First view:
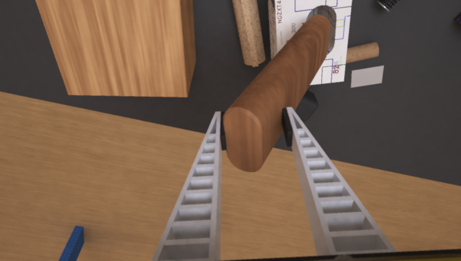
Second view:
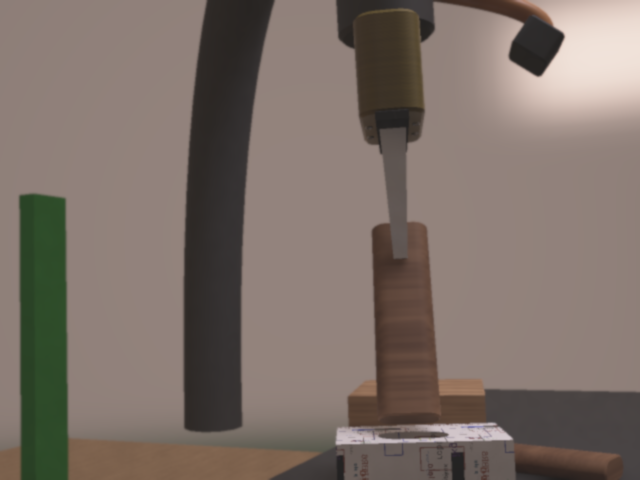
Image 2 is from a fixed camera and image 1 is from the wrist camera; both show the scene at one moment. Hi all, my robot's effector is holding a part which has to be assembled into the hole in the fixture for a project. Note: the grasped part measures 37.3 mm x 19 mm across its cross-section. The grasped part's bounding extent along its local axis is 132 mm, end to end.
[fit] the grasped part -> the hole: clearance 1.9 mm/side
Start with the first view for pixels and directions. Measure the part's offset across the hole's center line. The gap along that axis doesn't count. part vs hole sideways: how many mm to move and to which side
5 mm, right
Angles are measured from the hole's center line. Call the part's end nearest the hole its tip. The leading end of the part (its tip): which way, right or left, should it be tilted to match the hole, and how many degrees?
Left, 27°
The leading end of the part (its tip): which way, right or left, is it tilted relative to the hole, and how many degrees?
Right, 27°
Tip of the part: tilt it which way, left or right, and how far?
27° to the left
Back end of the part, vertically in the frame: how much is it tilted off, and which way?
2°, down
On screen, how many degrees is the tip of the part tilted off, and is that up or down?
2°, up
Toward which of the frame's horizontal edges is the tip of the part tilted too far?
Toward the top edge
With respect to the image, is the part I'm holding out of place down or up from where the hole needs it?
down
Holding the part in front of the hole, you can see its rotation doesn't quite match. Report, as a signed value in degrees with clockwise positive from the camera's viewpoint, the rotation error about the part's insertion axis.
+4 degrees
